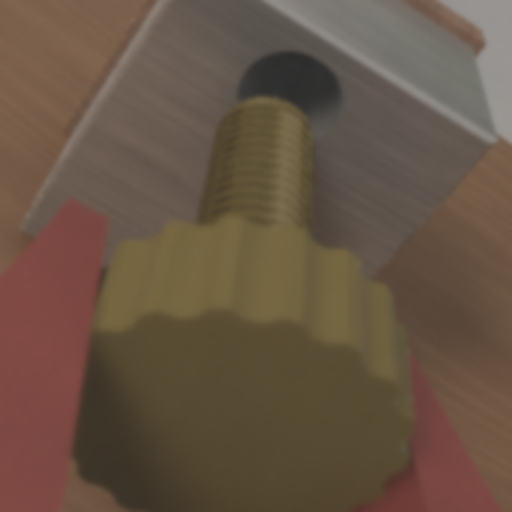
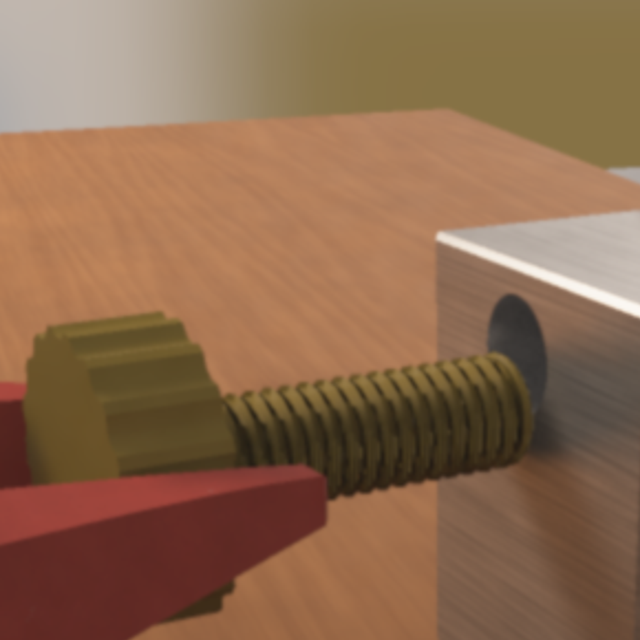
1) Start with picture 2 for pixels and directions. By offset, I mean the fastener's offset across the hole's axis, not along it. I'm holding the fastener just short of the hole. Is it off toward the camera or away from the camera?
It's off away from the camera.
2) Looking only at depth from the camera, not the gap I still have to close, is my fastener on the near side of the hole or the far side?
It's on the far side.
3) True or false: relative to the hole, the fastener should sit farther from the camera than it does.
False
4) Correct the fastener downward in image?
No
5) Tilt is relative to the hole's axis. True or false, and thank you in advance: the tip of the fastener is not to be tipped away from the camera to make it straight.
True
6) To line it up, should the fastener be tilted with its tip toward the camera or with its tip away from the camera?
Tilt it 2° with its tip toward the camera.
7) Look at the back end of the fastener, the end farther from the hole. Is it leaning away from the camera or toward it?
Toward it
